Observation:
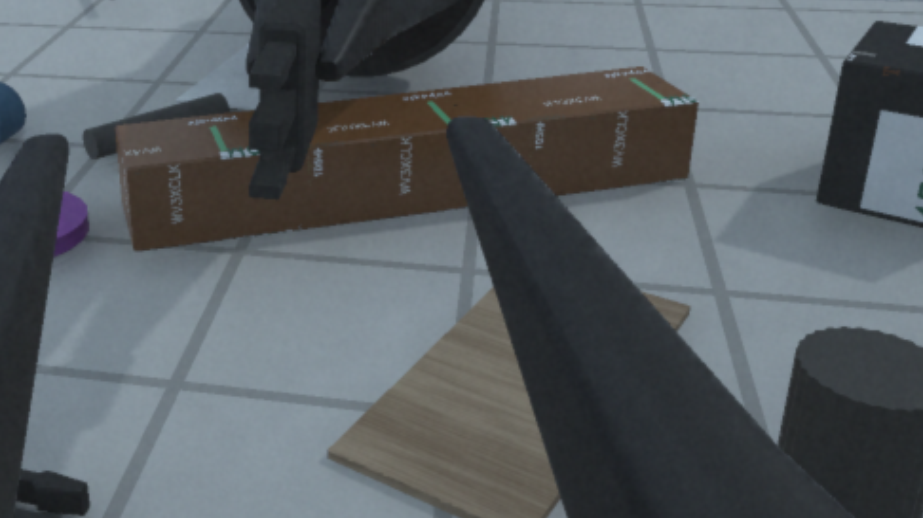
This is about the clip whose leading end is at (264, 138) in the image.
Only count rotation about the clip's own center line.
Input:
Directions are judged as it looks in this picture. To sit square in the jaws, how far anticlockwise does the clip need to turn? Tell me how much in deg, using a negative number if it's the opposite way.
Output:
2
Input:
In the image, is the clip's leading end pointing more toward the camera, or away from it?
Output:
toward
